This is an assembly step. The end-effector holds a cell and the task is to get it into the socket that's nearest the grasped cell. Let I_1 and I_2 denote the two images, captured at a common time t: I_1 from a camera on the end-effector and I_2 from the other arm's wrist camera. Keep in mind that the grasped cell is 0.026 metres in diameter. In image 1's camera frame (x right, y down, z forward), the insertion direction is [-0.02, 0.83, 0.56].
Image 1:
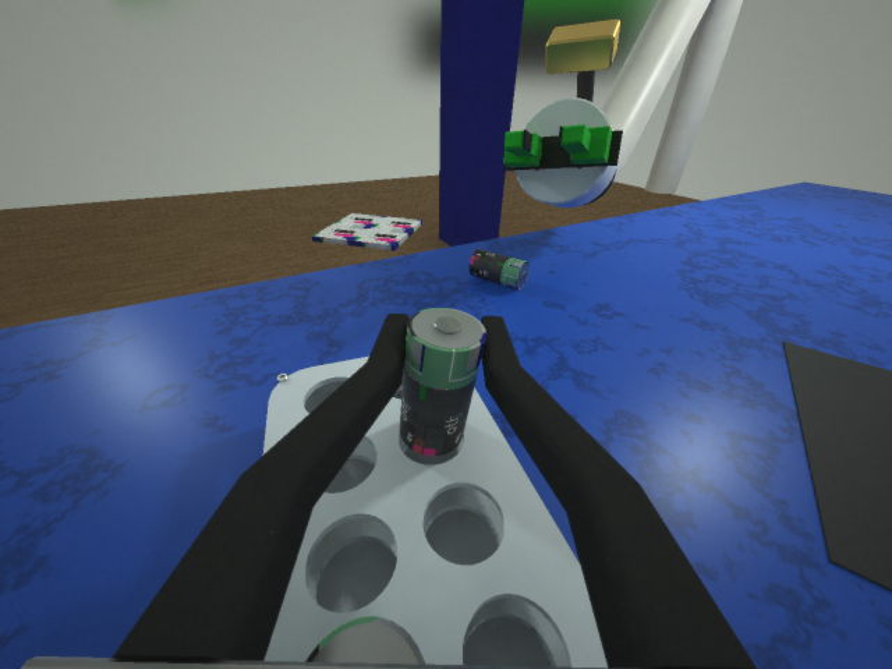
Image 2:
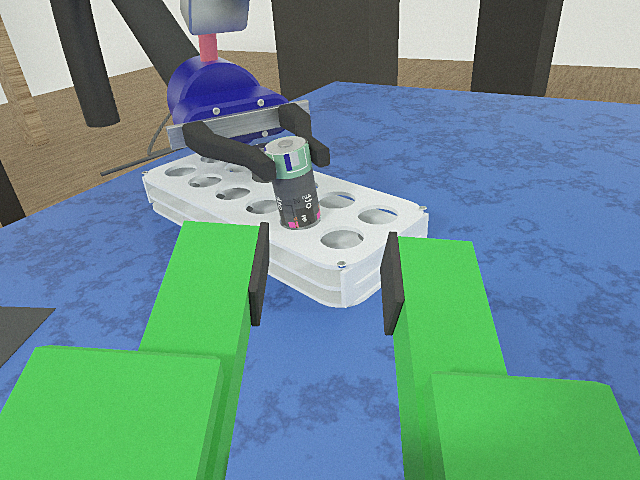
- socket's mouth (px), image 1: [431, 436]
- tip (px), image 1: [431, 429]
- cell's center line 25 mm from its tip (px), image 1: [438, 383]
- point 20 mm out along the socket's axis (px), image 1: [431, 401]
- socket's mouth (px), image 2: [300, 219]
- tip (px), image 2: [300, 217]
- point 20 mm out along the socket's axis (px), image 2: [297, 191]
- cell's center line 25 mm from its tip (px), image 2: [293, 182]
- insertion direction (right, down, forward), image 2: [0.06, 0.85, 0.52]
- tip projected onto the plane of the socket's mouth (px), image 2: [301, 220]
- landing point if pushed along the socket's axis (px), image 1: [431, 433]

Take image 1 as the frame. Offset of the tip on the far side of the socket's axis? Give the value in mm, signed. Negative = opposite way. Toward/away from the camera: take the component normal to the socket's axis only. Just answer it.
+1.3

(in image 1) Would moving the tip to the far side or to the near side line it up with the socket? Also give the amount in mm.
1.3 mm to the near side

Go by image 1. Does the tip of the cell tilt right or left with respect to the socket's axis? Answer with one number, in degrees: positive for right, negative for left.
-6.0

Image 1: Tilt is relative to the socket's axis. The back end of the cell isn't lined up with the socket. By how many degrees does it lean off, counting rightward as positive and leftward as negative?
+6.0°

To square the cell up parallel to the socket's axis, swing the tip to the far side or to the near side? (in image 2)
near side
